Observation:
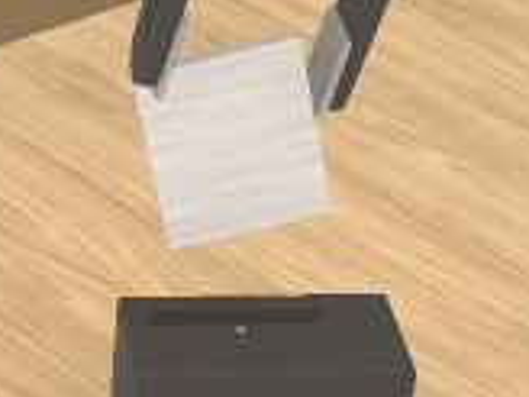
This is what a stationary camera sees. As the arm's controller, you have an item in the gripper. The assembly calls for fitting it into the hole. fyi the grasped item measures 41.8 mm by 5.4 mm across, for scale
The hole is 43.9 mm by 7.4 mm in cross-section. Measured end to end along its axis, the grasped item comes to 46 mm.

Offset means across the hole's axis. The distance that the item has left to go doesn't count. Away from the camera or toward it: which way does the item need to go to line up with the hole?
toward

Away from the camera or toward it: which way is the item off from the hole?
away

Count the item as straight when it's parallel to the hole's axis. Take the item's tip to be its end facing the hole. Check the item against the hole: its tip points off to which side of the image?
Right

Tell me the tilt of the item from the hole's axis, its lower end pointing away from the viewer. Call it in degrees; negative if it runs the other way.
-6

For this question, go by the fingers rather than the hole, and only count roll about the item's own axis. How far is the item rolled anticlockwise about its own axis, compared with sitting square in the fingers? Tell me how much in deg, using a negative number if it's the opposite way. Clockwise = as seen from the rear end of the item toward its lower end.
-7

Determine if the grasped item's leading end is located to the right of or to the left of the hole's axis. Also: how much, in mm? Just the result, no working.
right, 1.3 mm
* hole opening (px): [235, 315]
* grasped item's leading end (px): [249, 228]
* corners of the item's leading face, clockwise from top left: [166, 243], [328, 205], [332, 212], [169, 251]
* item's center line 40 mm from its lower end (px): [219, 78]
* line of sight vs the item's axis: 67 degrees
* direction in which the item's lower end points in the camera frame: [0.19, 0.87, 0.46]
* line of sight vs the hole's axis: 59 degrees
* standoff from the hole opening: 14.8 mm
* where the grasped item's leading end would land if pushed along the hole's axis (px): [244, 279]
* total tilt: 17 degrees
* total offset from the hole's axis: 17.7 mm
